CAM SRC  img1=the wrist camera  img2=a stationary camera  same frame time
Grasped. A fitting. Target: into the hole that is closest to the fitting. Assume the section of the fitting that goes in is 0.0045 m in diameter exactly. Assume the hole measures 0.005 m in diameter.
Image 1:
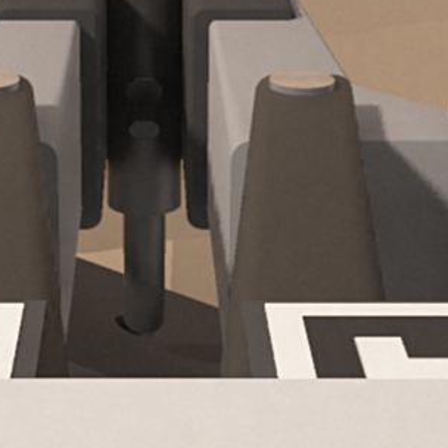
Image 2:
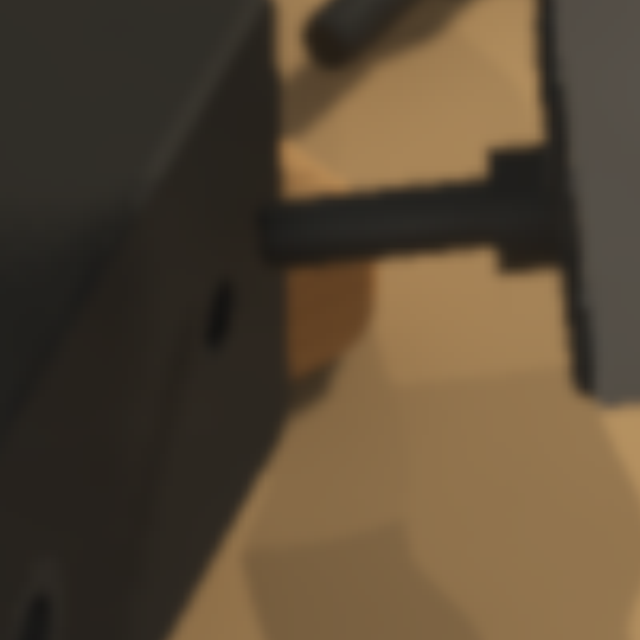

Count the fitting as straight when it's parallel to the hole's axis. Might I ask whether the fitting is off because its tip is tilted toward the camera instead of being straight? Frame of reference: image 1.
No
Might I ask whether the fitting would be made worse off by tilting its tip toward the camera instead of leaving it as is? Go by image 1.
No
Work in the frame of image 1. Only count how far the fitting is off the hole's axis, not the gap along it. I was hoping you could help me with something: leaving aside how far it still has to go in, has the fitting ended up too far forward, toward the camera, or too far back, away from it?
forward
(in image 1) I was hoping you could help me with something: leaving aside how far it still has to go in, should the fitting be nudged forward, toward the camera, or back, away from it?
back
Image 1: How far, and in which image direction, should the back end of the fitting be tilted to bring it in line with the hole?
20° to the right
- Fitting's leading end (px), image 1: (144, 325)
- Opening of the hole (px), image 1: (135, 326)
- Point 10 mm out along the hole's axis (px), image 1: (166, 247)
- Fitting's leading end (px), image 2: (260, 236)
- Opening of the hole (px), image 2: (219, 317)
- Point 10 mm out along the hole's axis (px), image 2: (373, 347)
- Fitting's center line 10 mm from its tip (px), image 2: (423, 219)
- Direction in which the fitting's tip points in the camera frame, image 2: [-0.99, 0.10, 0.06]
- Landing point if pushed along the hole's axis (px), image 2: (215, 228)
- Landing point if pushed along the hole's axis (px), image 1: (135, 349)
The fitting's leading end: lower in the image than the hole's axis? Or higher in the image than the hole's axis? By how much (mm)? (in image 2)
5 mm higher
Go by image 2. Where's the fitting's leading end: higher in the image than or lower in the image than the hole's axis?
Higher
